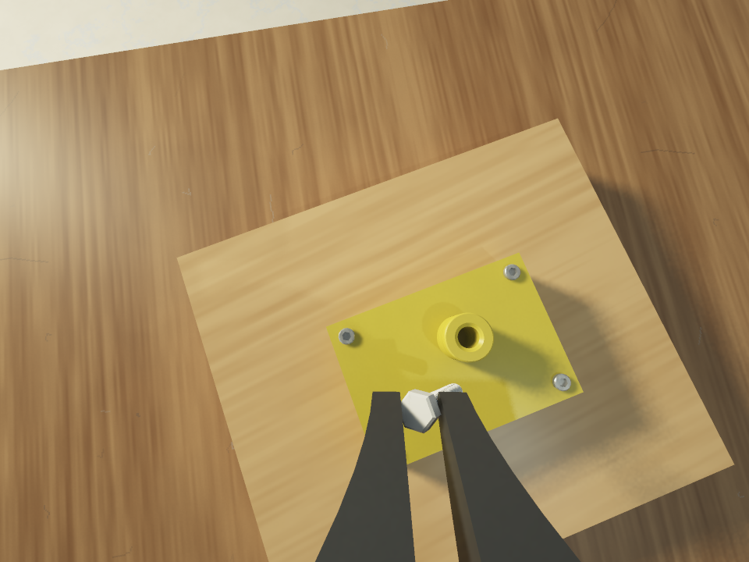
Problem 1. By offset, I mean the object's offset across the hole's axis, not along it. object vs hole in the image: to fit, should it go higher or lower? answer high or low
high
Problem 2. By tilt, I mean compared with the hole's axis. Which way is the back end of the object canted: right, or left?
It's canted left.
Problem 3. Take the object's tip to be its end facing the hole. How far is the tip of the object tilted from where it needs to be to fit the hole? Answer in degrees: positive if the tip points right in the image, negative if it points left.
+29°
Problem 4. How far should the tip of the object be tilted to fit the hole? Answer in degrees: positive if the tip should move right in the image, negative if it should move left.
-29°
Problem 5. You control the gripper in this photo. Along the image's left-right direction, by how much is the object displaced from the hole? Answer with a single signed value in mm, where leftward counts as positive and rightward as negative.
+5.7 mm
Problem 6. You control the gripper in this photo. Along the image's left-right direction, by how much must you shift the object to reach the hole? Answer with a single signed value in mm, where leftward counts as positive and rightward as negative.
-5.7 mm
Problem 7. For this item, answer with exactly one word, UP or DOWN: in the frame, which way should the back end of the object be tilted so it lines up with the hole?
UP
